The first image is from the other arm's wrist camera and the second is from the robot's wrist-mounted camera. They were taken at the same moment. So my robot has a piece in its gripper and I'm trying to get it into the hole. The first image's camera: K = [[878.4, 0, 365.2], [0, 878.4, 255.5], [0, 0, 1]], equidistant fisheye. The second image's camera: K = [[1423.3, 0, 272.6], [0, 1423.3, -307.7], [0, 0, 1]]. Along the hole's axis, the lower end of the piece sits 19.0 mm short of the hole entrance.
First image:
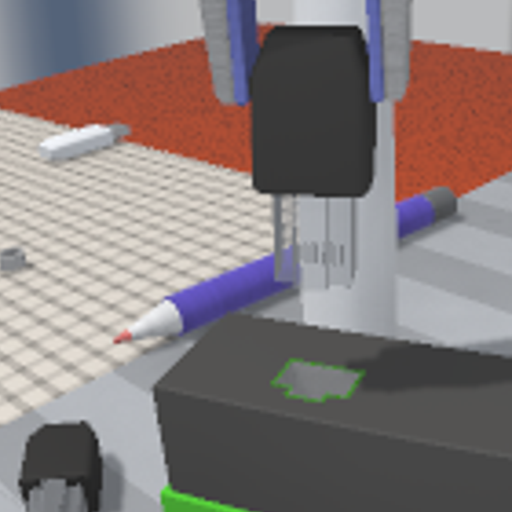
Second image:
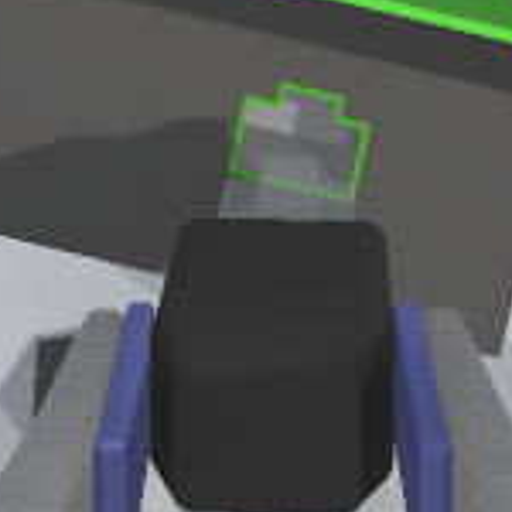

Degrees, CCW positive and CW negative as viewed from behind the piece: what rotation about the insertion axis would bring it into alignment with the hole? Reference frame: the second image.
-13°

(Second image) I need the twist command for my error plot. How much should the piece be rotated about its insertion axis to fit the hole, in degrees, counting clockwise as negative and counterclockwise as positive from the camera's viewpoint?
-13°

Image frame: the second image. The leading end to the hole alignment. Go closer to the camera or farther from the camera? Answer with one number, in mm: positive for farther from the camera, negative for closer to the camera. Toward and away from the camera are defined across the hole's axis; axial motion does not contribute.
0

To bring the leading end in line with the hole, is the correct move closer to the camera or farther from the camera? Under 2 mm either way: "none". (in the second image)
none

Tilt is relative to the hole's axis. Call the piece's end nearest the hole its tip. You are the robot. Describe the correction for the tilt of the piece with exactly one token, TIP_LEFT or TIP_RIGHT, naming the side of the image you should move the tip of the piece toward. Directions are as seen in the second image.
TIP_LEFT

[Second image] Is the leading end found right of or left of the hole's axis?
left
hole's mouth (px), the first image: (318, 378)
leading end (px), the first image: (316, 275)
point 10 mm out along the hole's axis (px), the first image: (315, 325)
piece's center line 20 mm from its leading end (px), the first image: (315, 150)
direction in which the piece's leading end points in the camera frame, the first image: [-0.01, 0.91, 0.41]
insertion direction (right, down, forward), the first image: [0.02, 0.91, 0.42]
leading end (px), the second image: (289, 214)
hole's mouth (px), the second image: (298, 148)
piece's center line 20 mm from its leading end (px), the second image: (279, 319)
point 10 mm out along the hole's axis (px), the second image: (298, 183)
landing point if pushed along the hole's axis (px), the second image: (292, 144)
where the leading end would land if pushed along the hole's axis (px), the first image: (321, 380)
